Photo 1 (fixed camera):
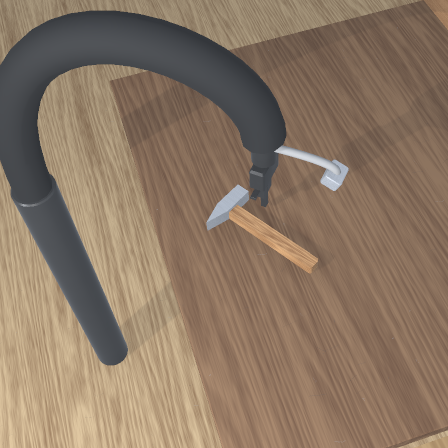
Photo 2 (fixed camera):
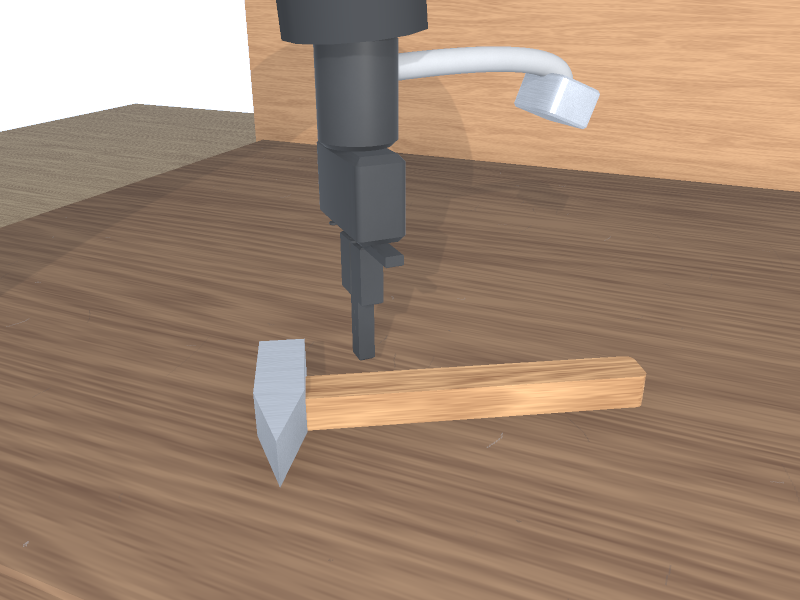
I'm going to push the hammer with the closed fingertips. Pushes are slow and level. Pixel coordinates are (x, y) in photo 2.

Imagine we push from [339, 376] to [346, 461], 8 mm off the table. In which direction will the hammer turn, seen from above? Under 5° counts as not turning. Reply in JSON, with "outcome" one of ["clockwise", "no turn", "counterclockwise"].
{"outcome": "clockwise"}
